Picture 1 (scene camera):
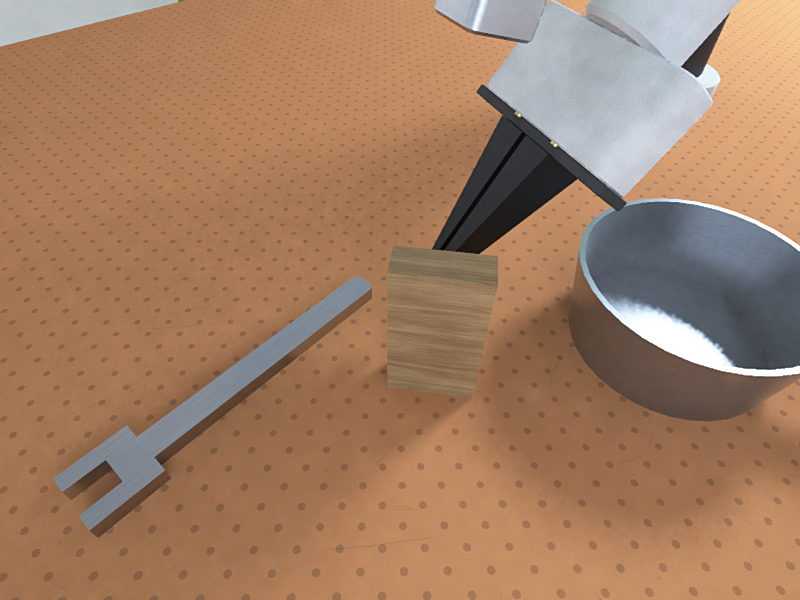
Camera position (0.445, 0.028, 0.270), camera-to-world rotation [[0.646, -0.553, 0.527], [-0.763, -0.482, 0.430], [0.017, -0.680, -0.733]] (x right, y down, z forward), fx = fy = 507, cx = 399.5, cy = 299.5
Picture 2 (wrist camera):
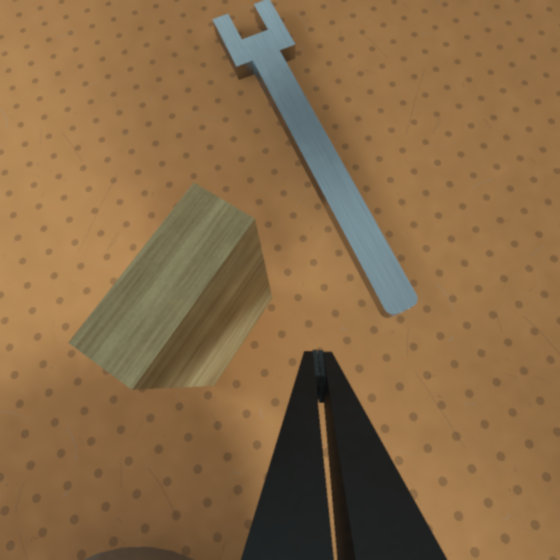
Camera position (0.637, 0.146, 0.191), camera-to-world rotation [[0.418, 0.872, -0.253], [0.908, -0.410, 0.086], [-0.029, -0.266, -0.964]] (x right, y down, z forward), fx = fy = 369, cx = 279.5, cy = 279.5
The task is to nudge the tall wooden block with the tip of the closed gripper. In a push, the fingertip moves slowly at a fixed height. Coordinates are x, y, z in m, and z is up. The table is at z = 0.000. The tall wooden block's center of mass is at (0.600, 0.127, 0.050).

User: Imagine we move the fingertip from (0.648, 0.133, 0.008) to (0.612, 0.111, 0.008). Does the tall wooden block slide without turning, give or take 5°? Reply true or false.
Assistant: false

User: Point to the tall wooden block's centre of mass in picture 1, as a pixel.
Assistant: (436, 328)
